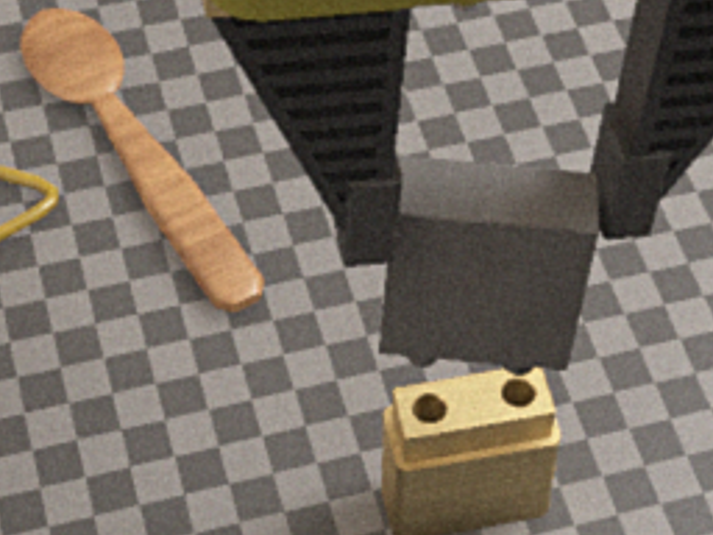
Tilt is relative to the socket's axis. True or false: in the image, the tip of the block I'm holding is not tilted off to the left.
False

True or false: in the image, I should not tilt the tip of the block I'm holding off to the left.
True

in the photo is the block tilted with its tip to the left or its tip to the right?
left

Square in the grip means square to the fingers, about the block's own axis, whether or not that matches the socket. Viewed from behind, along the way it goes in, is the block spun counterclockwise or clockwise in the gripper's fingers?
clockwise

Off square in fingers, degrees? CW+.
+14°

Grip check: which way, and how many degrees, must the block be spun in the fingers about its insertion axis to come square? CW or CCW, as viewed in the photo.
CCW 14°

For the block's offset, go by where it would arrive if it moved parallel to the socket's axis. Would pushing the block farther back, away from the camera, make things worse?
No

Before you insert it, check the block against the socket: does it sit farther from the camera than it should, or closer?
Closer

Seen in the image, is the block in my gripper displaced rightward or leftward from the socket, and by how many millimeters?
Leftward, 1.9 mm

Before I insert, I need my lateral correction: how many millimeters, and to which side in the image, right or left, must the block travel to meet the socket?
1.9 mm, right

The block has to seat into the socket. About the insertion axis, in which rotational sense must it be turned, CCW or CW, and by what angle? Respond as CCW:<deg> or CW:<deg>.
CCW:16

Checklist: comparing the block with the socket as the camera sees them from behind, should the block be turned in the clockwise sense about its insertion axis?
No
